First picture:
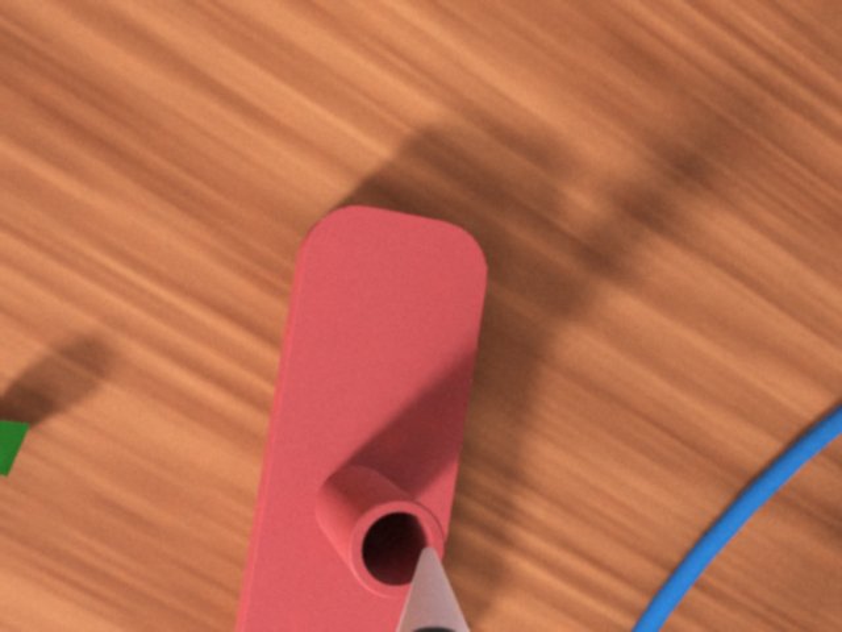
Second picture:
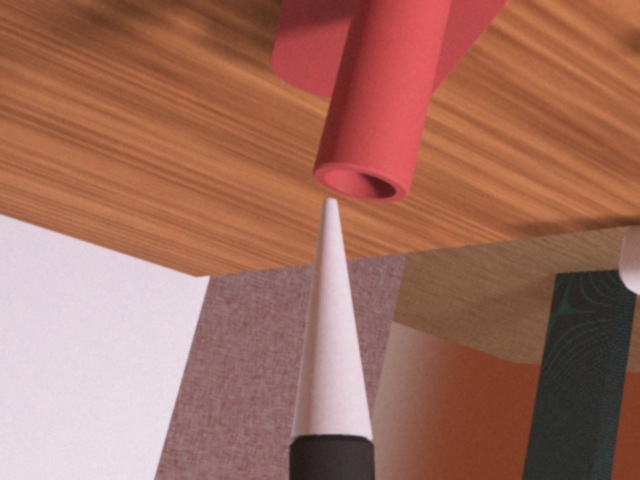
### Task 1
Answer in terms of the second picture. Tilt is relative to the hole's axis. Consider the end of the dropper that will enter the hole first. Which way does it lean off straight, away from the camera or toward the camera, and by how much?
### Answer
Away from the camera, 9°
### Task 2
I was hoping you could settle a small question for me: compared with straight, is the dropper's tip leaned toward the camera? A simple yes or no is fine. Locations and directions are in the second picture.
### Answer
No
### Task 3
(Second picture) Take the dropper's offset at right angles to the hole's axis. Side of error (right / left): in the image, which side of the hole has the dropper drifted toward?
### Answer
Left
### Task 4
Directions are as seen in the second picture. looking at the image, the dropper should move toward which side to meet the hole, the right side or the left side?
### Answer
the right side
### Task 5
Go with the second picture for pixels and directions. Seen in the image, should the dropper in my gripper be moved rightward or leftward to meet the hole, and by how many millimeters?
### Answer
Rightward, 4.2 mm
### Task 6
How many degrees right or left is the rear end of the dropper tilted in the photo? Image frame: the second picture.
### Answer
13° right.
